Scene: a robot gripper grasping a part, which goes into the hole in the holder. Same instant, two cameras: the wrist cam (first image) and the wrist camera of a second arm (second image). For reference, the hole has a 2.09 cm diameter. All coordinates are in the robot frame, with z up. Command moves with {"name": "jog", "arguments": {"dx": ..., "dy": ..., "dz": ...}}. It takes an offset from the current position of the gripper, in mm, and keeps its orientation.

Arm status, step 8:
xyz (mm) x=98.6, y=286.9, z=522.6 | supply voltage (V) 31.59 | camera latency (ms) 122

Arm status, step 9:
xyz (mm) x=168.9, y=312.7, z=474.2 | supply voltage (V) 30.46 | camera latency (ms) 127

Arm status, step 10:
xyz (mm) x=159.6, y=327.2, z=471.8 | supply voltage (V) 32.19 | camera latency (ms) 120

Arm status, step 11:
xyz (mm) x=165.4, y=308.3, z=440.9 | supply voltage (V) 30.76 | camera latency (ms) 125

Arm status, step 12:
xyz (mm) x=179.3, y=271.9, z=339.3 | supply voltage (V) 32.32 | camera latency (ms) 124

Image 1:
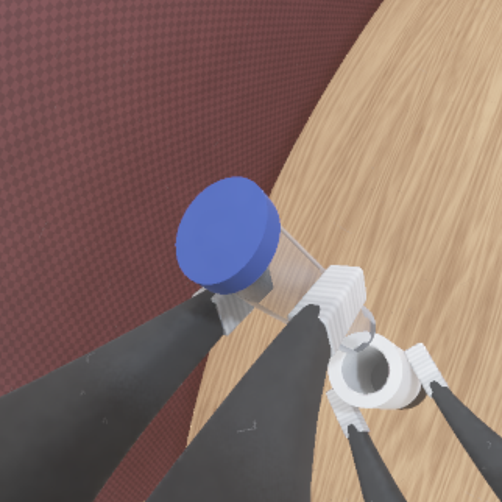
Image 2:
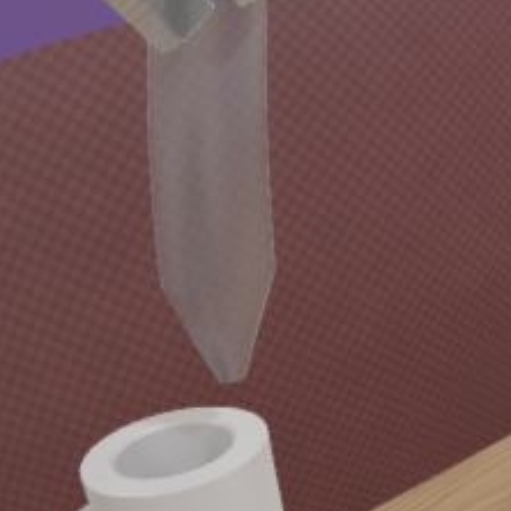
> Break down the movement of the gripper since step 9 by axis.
x=10.4, y=-40.8, z=-134.9
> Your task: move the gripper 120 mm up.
{"name": "jog", "arguments": {"dx": 0.0, "dy": 0.0, "dz": 120.0}}
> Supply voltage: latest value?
32.32 V
